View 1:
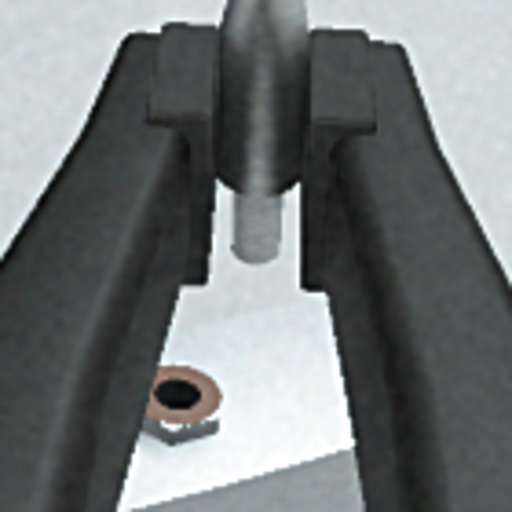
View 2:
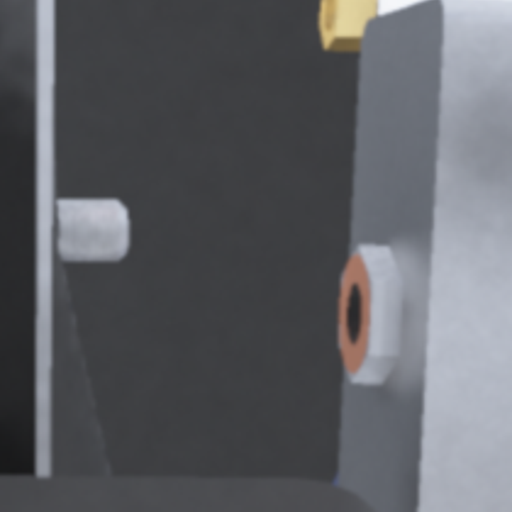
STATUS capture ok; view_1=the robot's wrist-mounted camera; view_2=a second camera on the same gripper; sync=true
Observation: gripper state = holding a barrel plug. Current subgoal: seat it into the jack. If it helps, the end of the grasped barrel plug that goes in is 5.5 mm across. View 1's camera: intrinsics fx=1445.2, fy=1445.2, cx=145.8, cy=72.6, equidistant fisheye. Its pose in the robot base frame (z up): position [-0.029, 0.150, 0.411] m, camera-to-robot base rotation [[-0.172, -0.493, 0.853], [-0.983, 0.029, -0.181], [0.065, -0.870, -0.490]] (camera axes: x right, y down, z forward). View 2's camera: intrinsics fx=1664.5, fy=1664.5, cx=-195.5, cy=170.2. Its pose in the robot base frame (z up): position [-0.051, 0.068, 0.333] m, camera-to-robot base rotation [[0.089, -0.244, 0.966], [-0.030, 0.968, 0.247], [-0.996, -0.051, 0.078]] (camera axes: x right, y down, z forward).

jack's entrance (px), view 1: (177, 394)
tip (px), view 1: (255, 255)
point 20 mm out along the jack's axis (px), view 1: (191, 262)
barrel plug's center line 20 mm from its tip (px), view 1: (262, 101)
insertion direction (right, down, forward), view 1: [-0.07, 0.87, 0.49]
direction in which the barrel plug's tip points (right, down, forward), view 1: [0.01, 0.87, 0.49]
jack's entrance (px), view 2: (354, 313)
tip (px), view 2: (126, 230)
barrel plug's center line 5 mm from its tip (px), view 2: (70, 230)
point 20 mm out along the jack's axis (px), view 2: (132, 301)
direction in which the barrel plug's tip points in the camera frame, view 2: [0.99, -0.01, -0.11]
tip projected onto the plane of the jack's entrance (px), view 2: (366, 242)
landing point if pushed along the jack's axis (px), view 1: (236, 396)
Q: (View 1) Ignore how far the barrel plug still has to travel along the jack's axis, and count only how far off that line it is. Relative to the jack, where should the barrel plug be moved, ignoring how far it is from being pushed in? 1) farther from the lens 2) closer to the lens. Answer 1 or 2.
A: 2
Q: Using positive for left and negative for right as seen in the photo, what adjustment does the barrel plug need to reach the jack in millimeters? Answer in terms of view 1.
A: +7.1 mm
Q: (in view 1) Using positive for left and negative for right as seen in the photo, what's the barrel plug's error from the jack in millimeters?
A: -7.1 mm
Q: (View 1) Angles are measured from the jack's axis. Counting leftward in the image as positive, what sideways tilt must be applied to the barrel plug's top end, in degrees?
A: -4°
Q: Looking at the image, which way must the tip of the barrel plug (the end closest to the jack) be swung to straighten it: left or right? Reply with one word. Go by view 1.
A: left
